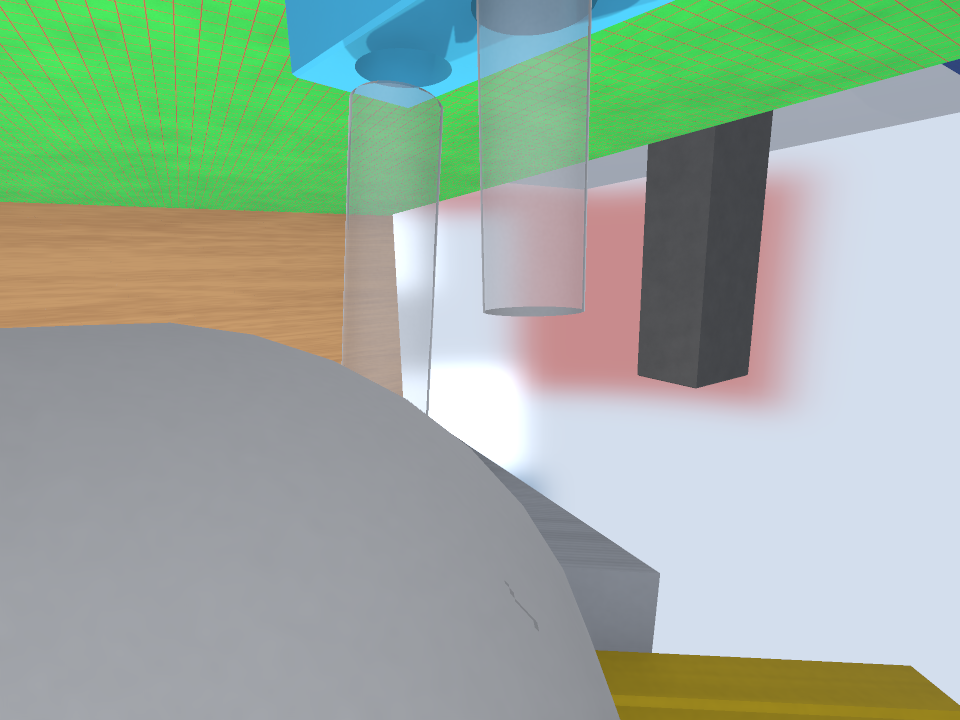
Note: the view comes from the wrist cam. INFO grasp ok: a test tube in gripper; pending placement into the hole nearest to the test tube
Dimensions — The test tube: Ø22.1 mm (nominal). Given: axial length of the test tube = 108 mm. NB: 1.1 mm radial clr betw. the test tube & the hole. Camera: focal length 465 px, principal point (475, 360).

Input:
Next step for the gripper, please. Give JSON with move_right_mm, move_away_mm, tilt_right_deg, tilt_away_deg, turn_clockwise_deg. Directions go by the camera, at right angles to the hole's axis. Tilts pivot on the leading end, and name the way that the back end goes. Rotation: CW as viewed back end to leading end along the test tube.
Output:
{"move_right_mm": 2.1, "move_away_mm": 9.3, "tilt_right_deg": 5, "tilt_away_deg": 5, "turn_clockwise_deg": 0}
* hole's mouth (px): (404, 70)
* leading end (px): (397, 101)
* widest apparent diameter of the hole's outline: 97 px
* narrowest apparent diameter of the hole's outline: 40 px
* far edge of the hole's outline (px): (404, 87)
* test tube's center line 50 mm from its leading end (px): (389, 310)
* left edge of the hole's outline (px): (355, 68)
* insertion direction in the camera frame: [-0.02, -0.98, -0.20]
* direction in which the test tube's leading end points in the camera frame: [0.06, -0.99, -0.10]
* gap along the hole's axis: 10.3 mm
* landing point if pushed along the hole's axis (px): (394, 53)
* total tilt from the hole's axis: 7°
